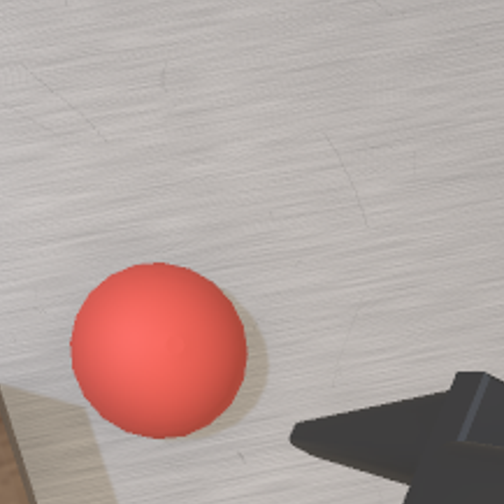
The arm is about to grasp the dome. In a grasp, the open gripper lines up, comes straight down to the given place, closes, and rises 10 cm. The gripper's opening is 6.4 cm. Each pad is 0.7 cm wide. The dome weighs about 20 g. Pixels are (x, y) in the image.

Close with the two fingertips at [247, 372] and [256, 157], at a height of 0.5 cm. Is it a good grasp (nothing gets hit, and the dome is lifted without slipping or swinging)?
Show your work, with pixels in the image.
Way in: a finger hits the dome at [242, 376].
Answer: No.
